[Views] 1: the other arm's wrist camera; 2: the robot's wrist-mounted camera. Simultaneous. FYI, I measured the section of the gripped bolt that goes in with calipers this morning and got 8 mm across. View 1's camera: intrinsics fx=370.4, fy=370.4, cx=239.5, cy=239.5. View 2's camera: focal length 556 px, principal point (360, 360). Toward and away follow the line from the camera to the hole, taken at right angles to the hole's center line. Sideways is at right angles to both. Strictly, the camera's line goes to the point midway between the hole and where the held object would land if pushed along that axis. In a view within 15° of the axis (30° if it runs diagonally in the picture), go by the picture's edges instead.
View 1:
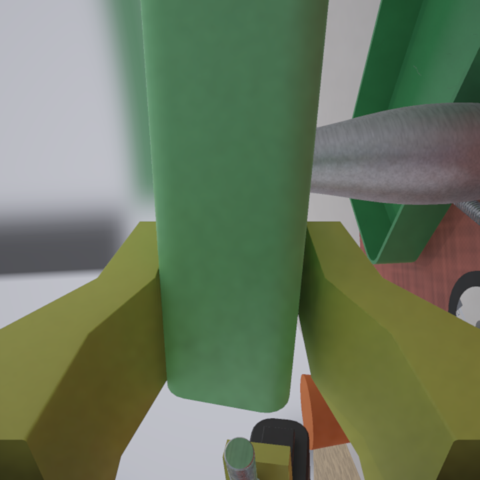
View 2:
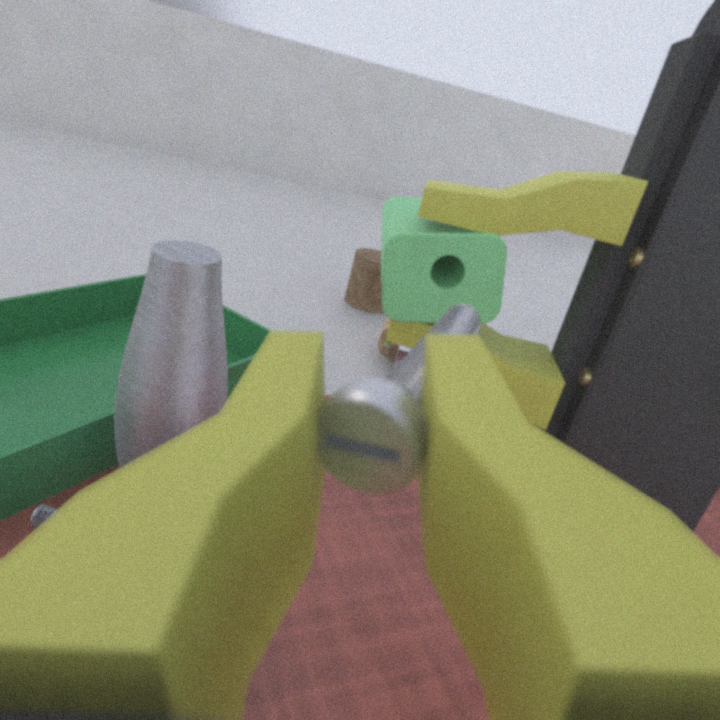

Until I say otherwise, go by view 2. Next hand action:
Swing the gripped bolt's back end 19 degrees right and 10 degrees farther from the camera, pivoting on its tip. Move the gripped bolt 1.5 mm right and 2.7 mm closer to the camera. Then push it straight in.
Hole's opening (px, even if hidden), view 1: (228, 352)
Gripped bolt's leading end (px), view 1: (239, 452)
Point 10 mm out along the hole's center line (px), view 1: (228, 387)
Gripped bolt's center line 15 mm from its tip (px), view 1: (242, 470)
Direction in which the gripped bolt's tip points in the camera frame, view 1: [-0.06, -0.72, -0.69]
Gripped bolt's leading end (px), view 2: (462, 320)
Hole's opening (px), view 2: (447, 272)
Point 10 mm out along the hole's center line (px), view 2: (452, 281)
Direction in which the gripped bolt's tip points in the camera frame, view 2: [0.39, -0.35, 0.85]
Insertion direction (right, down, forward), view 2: [0.03, -0.38, 0.92]
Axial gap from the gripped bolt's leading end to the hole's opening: 30.7 mm
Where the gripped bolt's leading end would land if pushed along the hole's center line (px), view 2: (446, 283)
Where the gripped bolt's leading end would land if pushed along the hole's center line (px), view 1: (242, 354)
